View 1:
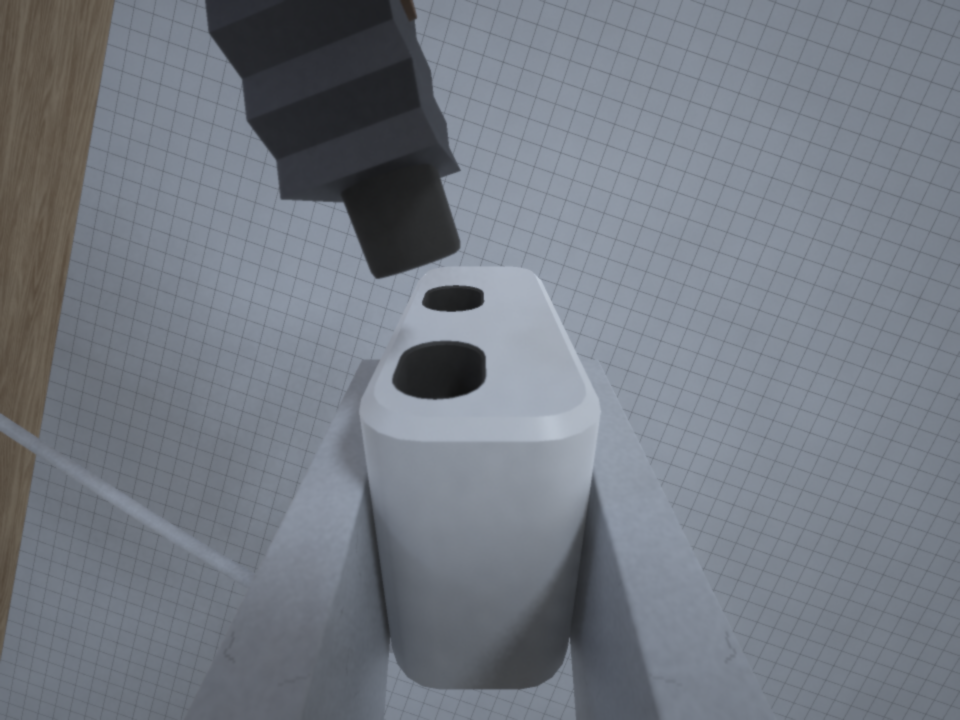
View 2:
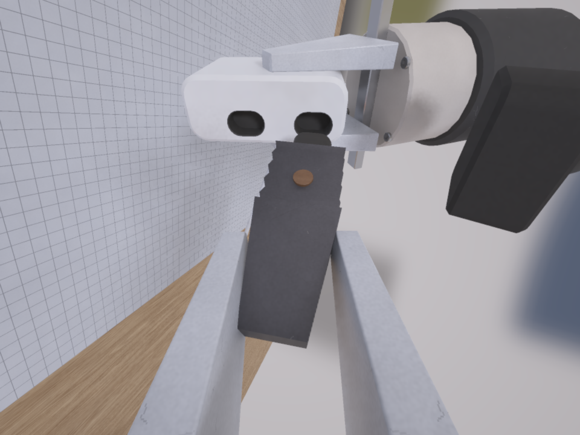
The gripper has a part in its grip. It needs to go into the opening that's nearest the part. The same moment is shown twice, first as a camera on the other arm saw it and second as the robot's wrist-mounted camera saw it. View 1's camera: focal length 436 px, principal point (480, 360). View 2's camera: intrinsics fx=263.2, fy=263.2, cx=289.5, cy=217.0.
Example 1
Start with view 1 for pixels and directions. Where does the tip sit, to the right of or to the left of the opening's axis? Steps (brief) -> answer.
Tip at (420, 262), opening at (441, 366)
Gap along the axis ≈ 13.8 mm
Pushed straight in, it lands at (426, 366)
Its miss has a component of 14.7 px to the left
Scale that way ≈ 7.59 px/mm
Offset = 14.7 / 7.59 = 1.9 mm
Answer: left
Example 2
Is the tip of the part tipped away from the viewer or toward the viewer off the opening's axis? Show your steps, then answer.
If it were straight, the part would be seen about 77° from end-on
It's seen about 87° from end-on
Its rear end leans 87 - 77 = 10° away from the viewer, so its tip points toward the viewer
Answer: toward
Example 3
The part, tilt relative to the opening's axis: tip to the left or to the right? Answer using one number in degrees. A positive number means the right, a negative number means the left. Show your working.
Tip at (420, 262)
20 mm back along its center line: (355, 77)
If it were straight, that would be at (408, 61)
The difference has a component of 56.5 px to the left
At about 9.94 px/mm, that's 56.5 / 9.94 = 5.7 mm
Its rear end leans asin(5.7 / 20) = 17° that way, so its tip points to the right
Answer: +17
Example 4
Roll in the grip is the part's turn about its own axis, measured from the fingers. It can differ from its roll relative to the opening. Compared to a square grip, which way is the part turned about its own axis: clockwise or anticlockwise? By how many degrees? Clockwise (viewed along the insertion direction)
anticlockwise, 1°
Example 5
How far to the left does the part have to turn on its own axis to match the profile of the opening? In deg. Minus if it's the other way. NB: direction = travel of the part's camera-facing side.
-1
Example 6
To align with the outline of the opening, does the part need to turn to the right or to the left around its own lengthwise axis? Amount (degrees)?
right, 1°
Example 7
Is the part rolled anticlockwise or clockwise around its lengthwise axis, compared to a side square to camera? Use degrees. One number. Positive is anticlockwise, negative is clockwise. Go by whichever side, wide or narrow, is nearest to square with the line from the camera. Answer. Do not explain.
-11
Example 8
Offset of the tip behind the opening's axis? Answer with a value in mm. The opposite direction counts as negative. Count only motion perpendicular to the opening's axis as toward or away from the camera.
+0.2
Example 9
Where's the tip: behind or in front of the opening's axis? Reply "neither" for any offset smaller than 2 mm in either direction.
neither
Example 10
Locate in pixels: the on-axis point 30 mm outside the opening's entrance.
(430, 104)
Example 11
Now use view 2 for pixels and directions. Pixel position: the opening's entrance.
(313, 125)
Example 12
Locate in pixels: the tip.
(312, 142)
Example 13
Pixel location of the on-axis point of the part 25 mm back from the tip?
(303, 188)
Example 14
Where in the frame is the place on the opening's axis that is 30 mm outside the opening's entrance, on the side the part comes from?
(312, 155)
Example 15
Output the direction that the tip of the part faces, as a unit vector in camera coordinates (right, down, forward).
[0.18, -0.83, 0.53]
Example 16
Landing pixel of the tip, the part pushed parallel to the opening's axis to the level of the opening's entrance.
(312, 129)
